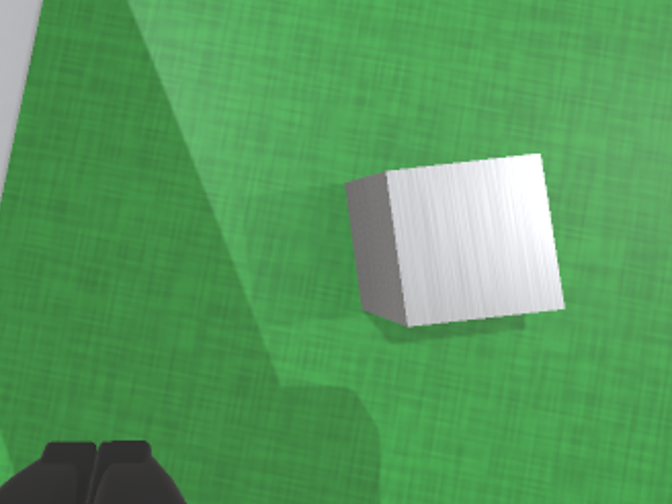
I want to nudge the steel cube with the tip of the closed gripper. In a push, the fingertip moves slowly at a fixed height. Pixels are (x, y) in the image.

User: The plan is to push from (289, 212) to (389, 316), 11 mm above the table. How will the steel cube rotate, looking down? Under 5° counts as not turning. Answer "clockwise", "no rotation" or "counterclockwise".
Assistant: counterclockwise
